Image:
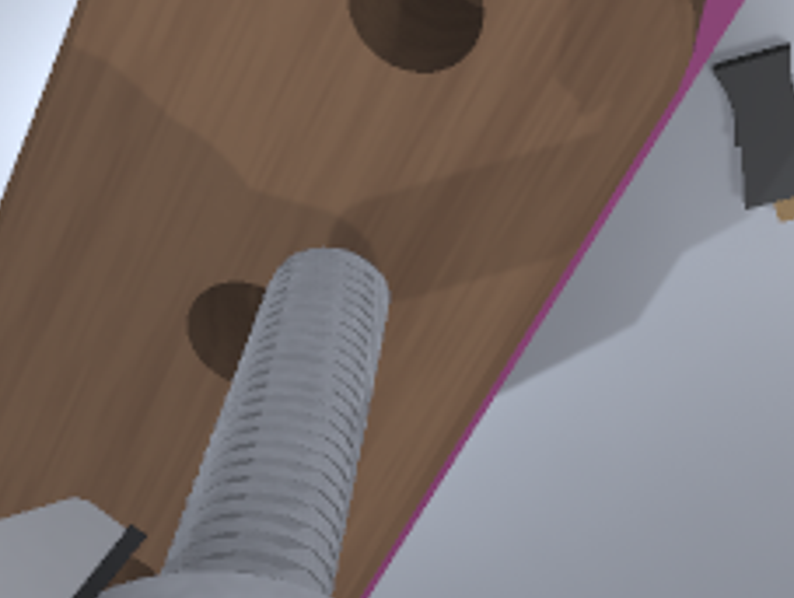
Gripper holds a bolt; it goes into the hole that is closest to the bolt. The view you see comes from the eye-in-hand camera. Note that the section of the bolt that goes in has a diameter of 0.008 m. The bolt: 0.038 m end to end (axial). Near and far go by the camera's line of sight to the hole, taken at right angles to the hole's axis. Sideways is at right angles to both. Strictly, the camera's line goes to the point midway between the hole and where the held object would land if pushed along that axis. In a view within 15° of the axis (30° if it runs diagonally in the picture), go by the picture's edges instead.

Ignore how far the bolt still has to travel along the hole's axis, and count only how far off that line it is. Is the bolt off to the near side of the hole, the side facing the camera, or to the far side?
near
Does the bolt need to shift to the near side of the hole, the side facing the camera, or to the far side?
far
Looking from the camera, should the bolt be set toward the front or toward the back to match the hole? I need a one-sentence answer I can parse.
It should be set toward the back.
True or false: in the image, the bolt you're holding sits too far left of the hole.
False
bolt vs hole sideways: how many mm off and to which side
2.3 mm, right
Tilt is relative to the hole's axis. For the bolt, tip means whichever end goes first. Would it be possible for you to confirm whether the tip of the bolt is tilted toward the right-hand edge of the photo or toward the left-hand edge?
It is tilted toward the left-hand edge.
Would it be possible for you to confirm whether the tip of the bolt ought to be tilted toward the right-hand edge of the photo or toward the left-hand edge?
It ought to be tilted toward the right-hand edge.
